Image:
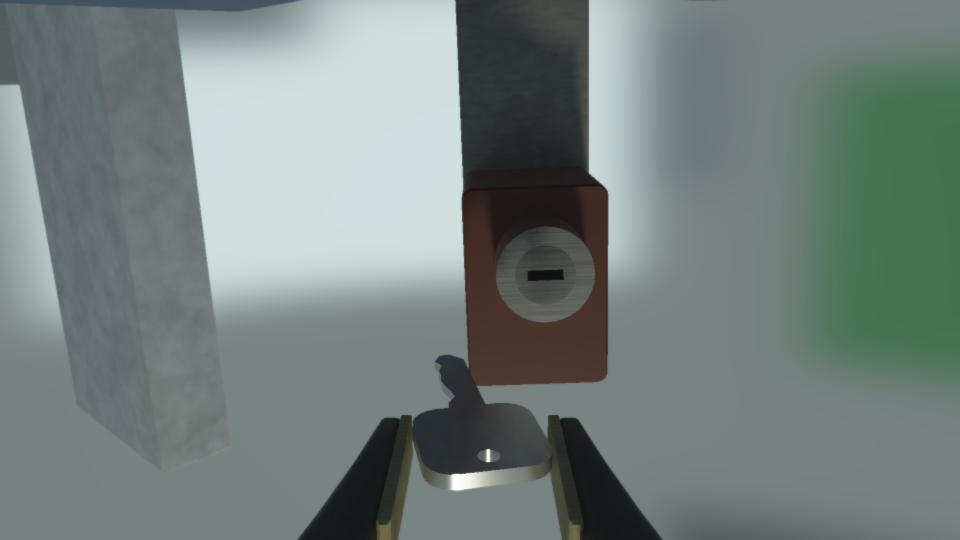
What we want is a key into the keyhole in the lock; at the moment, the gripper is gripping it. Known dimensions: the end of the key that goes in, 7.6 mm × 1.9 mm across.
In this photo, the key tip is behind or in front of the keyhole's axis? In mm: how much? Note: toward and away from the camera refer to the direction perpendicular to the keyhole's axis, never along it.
behind, 18 mm

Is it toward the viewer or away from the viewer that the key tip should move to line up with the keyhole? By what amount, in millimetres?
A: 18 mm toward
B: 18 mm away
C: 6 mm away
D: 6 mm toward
A

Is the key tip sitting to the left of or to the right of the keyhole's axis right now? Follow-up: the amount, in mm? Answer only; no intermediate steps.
left, 24 mm

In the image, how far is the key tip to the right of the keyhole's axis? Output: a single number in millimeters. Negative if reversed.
-24

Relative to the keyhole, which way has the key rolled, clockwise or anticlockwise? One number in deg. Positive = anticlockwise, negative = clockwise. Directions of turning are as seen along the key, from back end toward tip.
-2.1

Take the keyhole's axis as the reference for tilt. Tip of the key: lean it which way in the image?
Right

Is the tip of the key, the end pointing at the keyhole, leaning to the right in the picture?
No

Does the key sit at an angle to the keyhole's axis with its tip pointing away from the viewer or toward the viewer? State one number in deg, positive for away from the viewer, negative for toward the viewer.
-4.4

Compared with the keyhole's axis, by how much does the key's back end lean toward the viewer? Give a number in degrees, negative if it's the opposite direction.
-4.4

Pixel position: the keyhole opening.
[545, 275]

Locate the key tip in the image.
[444, 358]

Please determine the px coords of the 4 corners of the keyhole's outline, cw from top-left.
[527, 270], [563, 269], [563, 279], [527, 281]

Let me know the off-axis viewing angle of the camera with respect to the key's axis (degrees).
26.1 degrees

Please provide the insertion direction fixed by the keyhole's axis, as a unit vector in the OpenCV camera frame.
[0.00, -0.24, 0.97]

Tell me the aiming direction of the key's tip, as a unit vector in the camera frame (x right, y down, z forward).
[-0.22, -0.30, 0.93]

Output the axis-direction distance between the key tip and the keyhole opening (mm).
2 mm

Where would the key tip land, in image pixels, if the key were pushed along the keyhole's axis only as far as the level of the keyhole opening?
[444, 356]

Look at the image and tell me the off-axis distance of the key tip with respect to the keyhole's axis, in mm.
30 mm
